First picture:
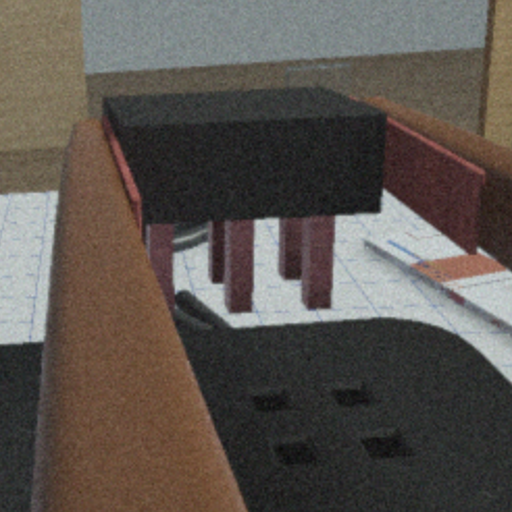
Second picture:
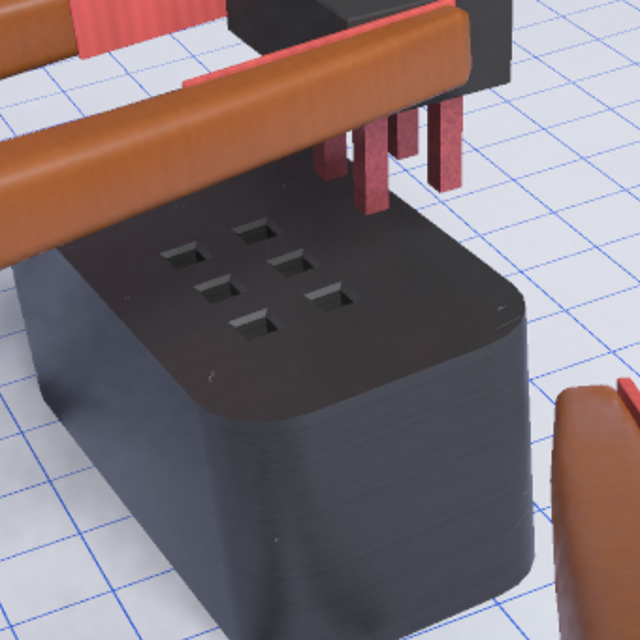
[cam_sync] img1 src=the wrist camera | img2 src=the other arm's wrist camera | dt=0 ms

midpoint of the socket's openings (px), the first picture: (280,423)
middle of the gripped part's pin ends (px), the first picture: (229,293)
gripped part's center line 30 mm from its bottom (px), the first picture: (231,111)
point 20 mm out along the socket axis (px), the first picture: (282,296)
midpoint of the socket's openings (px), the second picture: (257,275)
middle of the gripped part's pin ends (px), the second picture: (366,162)
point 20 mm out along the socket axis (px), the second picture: (240,150)
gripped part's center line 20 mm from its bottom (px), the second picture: (364,33)
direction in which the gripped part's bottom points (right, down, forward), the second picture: [0.03, 0.79, 0.61]
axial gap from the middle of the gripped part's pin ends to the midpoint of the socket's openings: 10.5 mm
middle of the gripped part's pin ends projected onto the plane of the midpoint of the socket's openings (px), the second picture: (372,226)
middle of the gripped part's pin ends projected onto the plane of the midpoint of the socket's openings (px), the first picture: (229,350)
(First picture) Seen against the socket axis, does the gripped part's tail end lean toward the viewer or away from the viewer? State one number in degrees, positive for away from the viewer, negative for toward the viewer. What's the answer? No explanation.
4
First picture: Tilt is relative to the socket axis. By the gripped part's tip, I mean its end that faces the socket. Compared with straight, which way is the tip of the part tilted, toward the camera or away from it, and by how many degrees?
Toward the camera, 4°
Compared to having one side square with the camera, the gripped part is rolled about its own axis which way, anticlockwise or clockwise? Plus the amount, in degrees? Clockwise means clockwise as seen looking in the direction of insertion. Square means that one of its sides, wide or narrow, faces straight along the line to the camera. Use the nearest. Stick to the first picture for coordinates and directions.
anticlockwise, 14 degrees
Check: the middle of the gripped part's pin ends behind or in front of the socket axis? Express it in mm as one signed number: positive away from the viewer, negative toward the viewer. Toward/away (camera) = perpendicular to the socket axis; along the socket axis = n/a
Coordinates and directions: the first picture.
19.3
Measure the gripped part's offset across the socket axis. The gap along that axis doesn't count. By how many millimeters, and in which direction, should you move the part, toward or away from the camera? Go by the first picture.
19.3 mm toward the camera
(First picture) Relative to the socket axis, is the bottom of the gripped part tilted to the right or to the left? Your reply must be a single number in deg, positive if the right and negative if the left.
-1
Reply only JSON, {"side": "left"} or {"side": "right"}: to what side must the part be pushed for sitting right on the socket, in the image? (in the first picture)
{"side": "right"}
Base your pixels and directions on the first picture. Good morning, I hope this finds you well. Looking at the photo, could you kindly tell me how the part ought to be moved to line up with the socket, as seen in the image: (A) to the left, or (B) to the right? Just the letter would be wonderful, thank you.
B
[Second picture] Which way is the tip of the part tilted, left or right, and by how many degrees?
Left, 4 degrees
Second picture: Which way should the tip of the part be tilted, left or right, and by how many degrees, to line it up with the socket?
Right, 4 degrees
